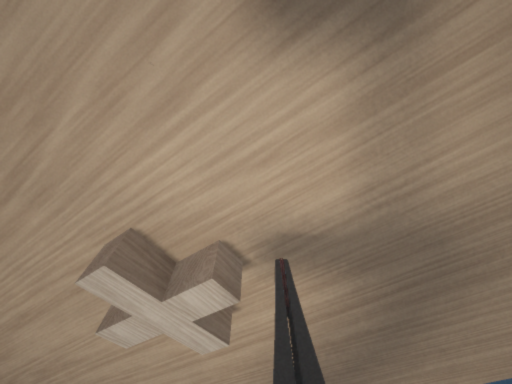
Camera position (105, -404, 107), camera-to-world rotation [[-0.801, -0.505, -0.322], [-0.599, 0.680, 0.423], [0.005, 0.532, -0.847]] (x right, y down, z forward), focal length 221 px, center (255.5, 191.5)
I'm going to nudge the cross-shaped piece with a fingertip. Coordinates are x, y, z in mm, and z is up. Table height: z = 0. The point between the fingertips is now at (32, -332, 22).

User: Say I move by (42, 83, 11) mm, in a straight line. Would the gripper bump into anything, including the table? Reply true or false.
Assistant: true

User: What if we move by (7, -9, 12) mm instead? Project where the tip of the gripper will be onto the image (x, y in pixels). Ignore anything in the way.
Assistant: (284, 268)

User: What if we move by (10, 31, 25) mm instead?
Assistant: (232, 327)

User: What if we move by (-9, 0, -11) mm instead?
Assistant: (290, 254)

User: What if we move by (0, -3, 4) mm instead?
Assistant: (285, 265)
